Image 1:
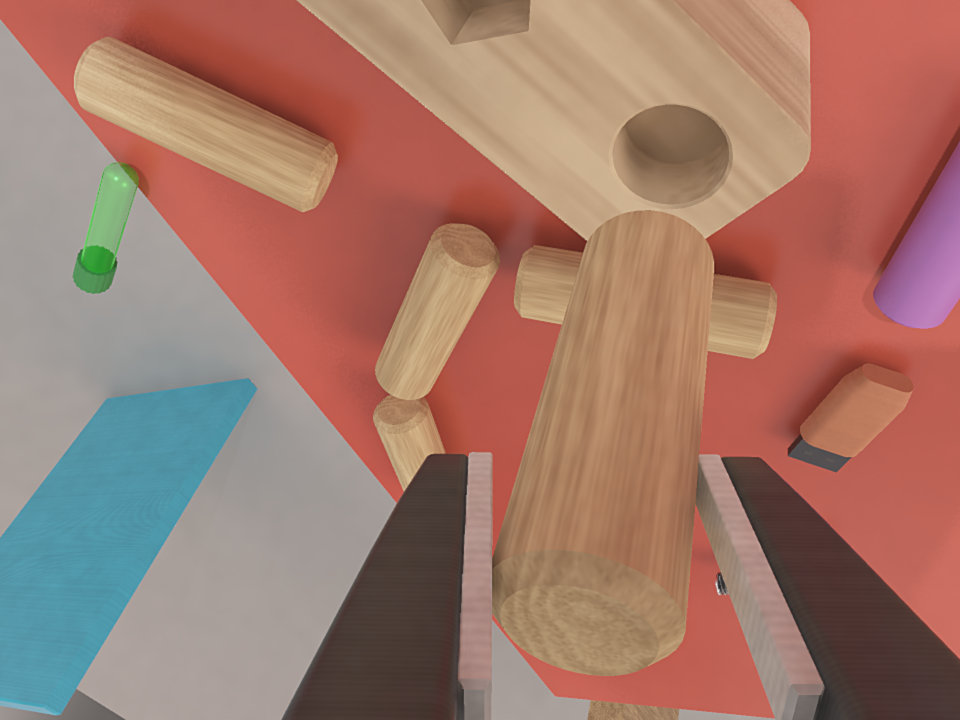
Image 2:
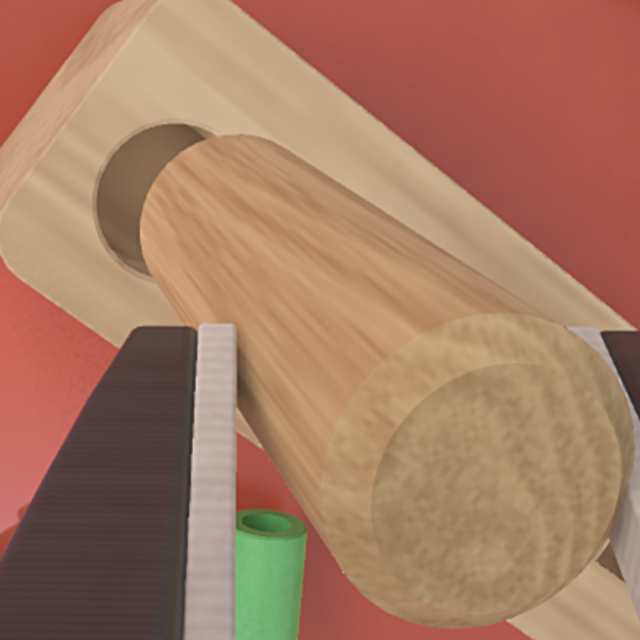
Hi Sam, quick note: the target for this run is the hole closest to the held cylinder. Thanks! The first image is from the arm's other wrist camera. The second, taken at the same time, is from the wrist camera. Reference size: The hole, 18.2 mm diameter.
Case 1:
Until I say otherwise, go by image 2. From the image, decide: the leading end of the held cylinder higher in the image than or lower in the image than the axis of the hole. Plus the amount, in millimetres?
higher, 1.0 mm
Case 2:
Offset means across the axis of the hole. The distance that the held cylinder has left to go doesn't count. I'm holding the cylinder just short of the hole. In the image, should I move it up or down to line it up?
down
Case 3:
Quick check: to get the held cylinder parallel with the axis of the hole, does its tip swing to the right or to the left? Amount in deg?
0°
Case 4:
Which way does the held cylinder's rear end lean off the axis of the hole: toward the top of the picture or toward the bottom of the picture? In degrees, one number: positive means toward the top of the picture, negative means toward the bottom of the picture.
-6
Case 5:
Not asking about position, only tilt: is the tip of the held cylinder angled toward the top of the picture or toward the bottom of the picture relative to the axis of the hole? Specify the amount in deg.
up, 6°
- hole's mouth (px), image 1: (669, 158)
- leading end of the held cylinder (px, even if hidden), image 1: (648, 259)
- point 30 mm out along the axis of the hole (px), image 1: (644, 281)
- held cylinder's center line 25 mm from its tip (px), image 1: (626, 376)
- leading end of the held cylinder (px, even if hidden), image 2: (228, 222)
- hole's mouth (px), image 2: (175, 202)
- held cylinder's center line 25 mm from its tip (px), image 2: (305, 298)
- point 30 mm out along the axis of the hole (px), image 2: (242, 242)
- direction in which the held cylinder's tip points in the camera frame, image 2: [-0.22, -0.20, 0.95]
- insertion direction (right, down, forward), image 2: [-0.23, -0.10, 0.97]
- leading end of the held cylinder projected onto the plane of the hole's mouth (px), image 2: (176, 193)
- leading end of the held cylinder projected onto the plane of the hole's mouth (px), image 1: (667, 164)
